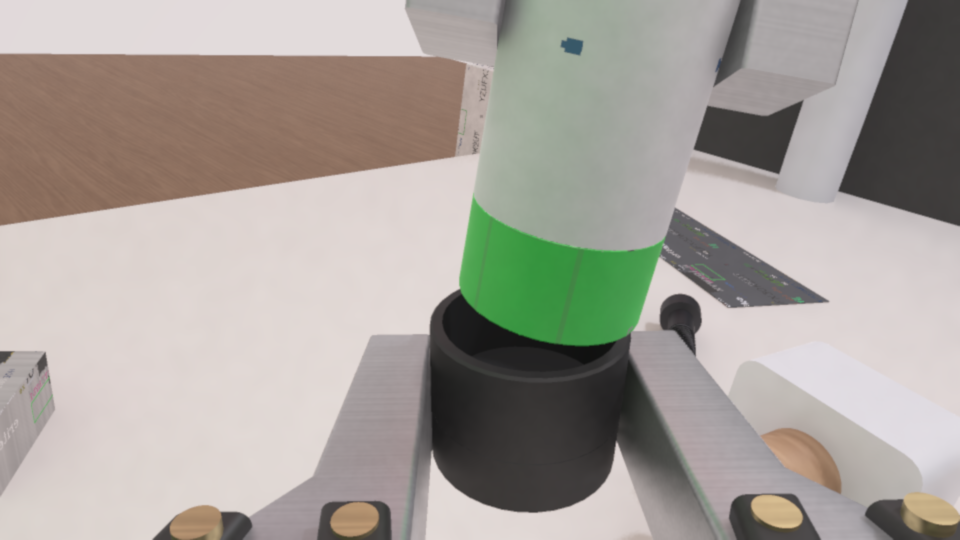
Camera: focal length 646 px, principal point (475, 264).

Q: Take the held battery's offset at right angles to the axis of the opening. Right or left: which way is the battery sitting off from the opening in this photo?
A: right
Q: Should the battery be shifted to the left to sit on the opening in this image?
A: Yes
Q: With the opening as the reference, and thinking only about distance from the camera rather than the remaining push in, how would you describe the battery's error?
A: Closer to the camera than the target
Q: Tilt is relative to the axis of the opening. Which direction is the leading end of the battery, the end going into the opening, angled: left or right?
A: left
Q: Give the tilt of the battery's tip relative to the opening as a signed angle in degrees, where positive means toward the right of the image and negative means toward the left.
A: -8.0°
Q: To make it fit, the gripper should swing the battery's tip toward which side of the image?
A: Right
